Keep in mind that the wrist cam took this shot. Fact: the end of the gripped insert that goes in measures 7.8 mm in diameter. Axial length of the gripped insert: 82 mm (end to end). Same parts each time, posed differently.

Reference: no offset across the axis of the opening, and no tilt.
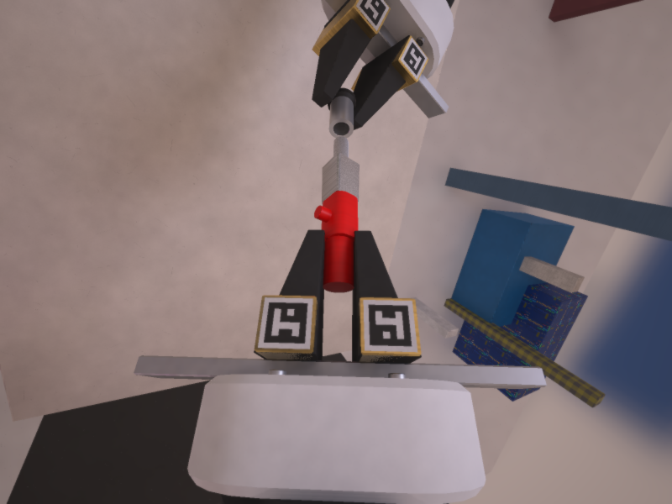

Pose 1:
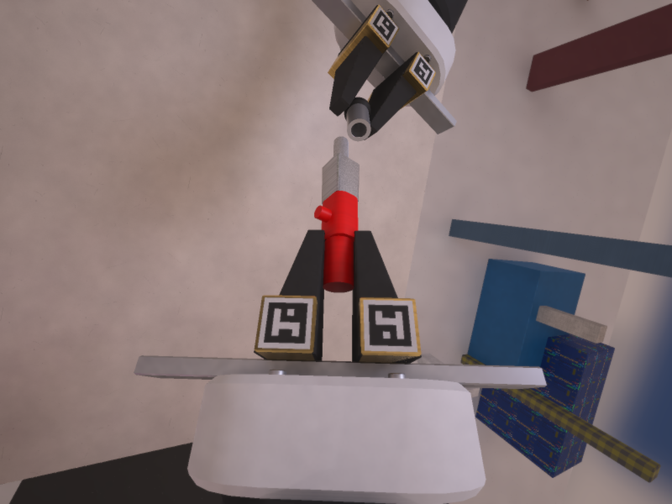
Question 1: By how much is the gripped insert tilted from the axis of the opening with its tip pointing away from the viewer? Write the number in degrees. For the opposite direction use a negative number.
-11
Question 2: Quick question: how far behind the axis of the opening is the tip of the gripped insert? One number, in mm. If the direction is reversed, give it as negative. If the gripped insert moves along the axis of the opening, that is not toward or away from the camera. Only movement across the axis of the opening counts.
-3
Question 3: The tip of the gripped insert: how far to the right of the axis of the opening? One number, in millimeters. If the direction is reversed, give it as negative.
-10
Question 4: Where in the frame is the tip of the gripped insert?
(341, 142)
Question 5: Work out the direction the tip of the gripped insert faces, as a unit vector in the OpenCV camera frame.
[0.03, -0.88, 0.47]

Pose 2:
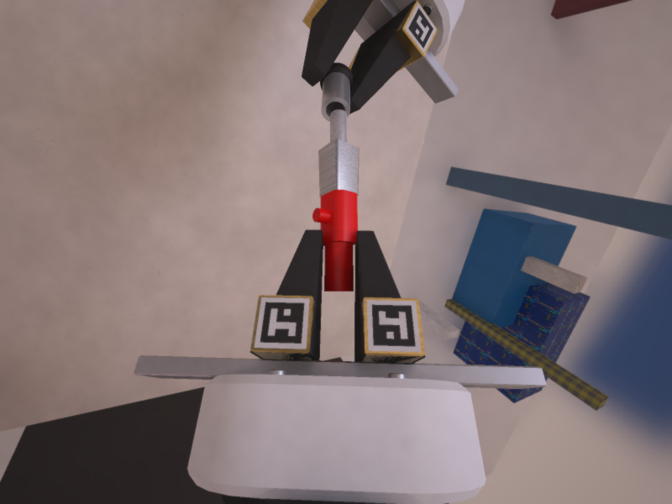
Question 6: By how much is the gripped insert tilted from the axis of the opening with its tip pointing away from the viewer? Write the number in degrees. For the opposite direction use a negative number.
-19
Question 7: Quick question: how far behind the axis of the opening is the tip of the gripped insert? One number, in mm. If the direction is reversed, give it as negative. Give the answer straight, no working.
1
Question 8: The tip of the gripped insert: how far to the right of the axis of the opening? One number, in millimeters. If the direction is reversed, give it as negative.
1
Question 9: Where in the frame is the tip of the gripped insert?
(338, 114)
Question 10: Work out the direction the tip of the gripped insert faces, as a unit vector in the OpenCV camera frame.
[0.00, -0.99, 0.15]

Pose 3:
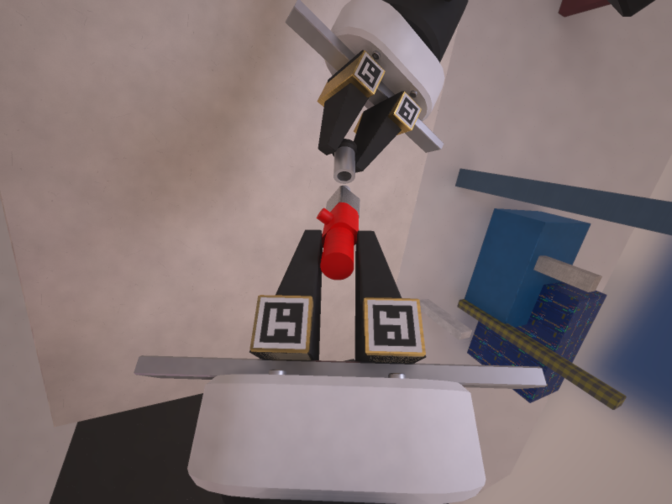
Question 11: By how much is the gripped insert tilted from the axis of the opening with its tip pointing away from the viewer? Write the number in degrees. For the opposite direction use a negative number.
31
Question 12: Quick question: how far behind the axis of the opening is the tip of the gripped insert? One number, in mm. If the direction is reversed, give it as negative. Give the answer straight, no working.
2
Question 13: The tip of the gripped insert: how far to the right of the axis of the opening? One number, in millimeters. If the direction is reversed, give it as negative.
0
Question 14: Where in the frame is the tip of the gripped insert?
(344, 191)
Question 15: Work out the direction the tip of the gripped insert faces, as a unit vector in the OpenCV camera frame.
[0.07, -0.51, 0.86]

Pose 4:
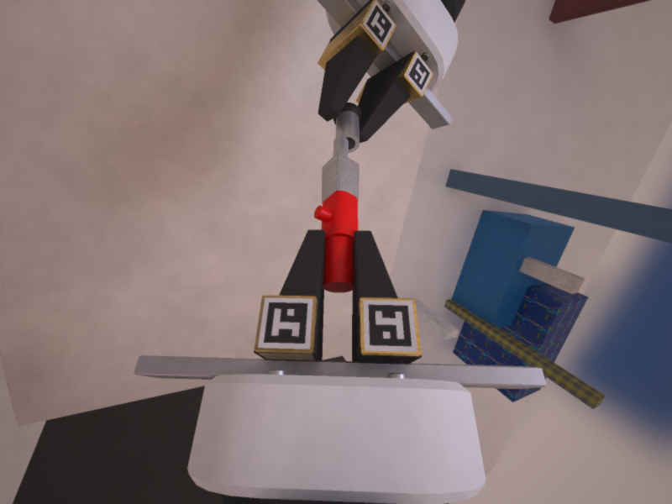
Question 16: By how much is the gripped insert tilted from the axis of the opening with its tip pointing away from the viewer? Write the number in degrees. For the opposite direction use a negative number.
0
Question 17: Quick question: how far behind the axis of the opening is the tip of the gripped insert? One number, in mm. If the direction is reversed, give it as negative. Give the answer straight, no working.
-5
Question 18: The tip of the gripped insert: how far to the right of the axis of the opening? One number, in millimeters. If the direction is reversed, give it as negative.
-4
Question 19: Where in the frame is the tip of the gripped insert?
(340, 141)
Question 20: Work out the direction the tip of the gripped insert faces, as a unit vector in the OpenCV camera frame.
[0.03, -0.88, 0.47]

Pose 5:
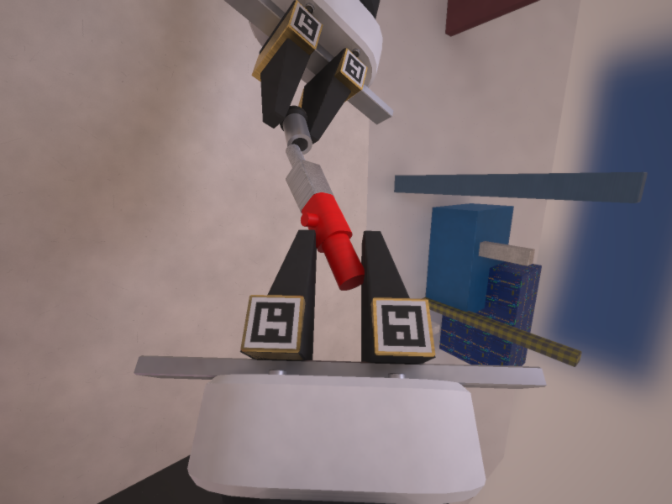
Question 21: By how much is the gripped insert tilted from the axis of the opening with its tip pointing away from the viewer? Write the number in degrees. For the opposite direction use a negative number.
-3
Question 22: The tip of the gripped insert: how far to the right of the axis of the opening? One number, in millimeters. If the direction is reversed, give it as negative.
-4
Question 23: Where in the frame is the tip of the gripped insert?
(292, 150)
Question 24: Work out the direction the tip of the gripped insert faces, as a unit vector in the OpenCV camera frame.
[-0.36, -0.81, 0.47]

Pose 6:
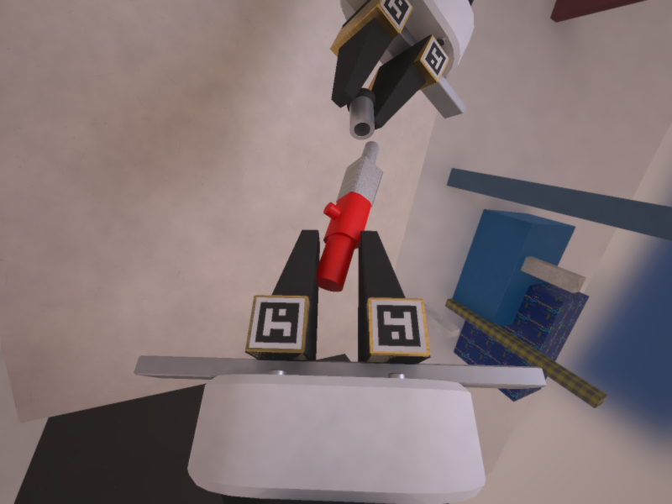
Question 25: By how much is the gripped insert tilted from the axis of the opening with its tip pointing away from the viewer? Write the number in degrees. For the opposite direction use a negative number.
3
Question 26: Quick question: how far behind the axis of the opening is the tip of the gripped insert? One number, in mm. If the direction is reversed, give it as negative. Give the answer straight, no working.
3
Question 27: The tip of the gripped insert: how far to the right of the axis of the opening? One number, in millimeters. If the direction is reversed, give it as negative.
5
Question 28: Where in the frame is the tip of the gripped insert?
(372, 146)
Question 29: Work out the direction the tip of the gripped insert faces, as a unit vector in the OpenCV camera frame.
[0.28, -0.84, 0.47]

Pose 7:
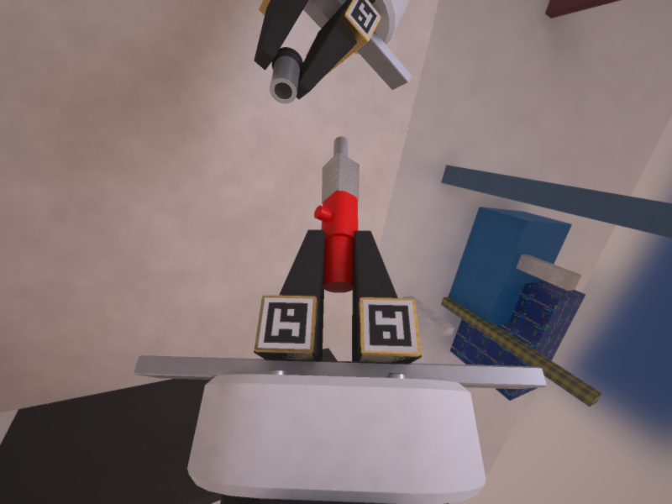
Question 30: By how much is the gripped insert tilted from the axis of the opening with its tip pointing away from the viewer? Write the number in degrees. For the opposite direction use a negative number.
0
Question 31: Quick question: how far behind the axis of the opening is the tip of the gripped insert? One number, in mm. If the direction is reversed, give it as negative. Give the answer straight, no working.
14
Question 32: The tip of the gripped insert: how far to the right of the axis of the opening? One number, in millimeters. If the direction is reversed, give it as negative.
32
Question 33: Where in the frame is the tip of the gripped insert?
(341, 142)
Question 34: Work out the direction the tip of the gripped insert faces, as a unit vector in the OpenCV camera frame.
[0.03, -0.88, 0.47]
